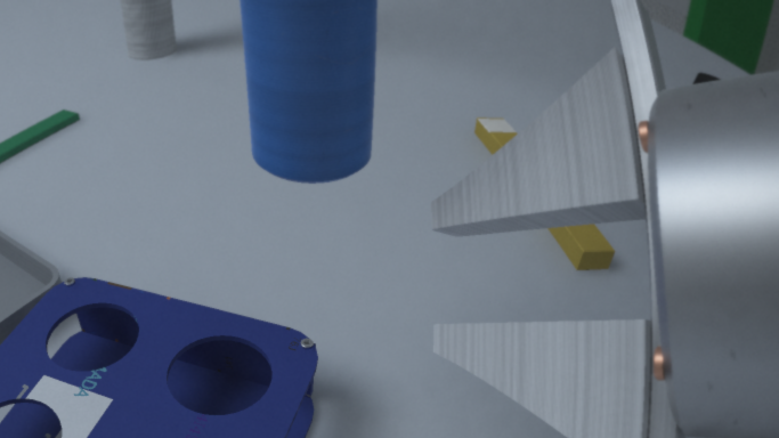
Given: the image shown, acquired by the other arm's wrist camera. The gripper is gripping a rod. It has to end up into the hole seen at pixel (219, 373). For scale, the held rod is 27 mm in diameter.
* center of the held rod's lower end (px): [311, 154]
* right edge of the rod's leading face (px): [364, 153]
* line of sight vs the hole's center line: 41.5 degrees
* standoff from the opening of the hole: 70.8 mm
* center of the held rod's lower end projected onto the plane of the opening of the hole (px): [304, 365]
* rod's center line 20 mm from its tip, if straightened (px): [312, 72]
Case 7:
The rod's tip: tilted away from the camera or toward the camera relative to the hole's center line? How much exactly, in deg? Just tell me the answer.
away, 2.0 degrees
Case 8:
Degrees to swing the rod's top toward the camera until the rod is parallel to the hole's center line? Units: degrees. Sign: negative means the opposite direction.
-2.0
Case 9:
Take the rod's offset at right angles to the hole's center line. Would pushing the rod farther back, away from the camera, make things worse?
Yes
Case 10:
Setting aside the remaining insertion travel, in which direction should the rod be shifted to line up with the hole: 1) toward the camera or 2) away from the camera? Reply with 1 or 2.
1
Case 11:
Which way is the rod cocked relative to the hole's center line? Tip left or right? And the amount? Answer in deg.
right, 1.3 degrees
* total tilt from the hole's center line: 2.4 degrees
